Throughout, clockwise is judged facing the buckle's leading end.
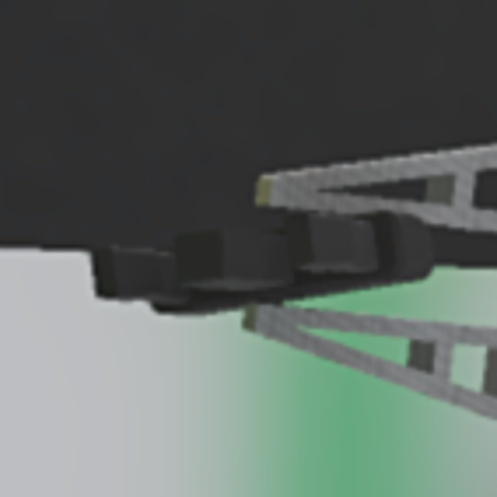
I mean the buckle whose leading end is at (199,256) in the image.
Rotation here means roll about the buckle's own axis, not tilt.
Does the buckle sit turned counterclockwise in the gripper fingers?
yes
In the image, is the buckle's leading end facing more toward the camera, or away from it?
toward
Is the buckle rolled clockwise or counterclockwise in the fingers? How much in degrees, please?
counterclockwise, 15 degrees
